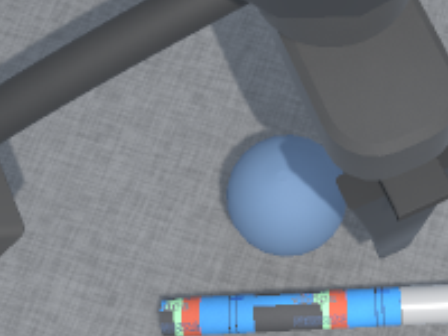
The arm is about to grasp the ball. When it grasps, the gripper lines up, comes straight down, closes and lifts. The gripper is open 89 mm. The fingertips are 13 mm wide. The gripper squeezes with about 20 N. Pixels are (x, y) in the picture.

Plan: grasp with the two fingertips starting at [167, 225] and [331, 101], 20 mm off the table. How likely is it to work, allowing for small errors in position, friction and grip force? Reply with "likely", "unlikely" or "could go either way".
unlikely
